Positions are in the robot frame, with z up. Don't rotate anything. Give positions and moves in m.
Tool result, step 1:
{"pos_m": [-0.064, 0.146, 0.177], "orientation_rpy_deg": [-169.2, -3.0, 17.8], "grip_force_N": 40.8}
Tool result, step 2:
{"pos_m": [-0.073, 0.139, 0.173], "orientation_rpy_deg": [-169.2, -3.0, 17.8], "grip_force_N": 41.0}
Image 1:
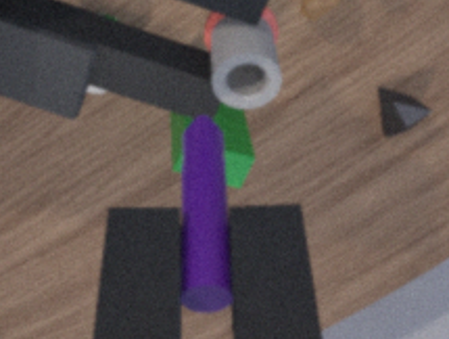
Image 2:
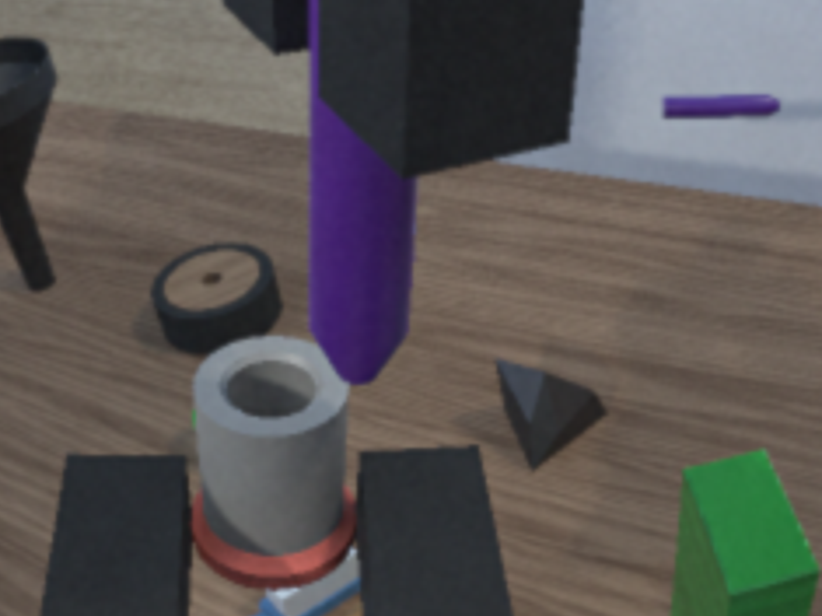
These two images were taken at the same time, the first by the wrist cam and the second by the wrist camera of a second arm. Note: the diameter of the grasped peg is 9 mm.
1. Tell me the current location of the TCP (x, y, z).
[-0.073, 0.139, 0.173]
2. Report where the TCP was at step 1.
[-0.064, 0.146, 0.177]
